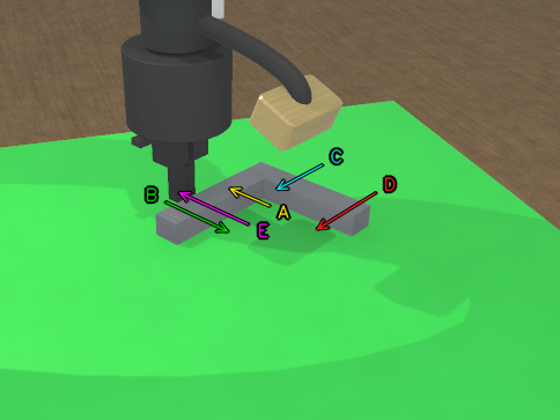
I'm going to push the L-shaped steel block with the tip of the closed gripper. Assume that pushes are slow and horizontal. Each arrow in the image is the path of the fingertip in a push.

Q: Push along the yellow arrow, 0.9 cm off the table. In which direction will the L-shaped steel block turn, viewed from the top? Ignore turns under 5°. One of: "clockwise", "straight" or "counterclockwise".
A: straight
